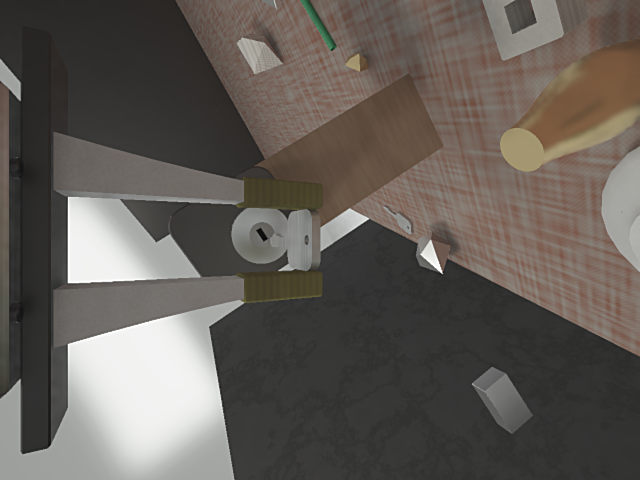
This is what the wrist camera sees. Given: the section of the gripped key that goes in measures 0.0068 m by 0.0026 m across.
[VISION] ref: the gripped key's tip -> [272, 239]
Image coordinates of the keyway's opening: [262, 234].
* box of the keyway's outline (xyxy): [255, 227, 268, 241]
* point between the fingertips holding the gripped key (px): [315, 240]
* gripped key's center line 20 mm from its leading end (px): [287, 239]
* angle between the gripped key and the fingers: 90.0 deg
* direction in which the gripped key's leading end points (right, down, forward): [-0.47, 0.00, 0.88]
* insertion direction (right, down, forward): [-0.26, -0.11, 0.96]
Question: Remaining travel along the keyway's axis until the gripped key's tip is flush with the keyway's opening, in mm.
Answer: Can't tell exactly when looking along the axis: probably 0 to 15 mm. A look from the side would settle it.
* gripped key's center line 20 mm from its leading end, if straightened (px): [277, 244]
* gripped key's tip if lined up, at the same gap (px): [262, 234]
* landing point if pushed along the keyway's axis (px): [271, 239]
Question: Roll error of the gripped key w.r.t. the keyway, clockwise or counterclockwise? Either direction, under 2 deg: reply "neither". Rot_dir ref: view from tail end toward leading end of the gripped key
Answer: clockwise
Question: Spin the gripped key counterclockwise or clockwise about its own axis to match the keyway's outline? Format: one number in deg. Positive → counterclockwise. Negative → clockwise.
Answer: 34.1
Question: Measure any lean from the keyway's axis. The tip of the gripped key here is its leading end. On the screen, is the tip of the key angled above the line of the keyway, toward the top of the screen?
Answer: No
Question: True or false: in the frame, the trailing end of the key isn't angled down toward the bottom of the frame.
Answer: True
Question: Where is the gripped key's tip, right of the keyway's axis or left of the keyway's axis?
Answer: right
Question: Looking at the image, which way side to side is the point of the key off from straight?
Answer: Left
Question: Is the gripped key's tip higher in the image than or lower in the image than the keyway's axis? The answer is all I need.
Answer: lower
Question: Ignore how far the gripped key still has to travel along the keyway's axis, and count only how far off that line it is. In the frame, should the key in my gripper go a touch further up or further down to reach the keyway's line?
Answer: up
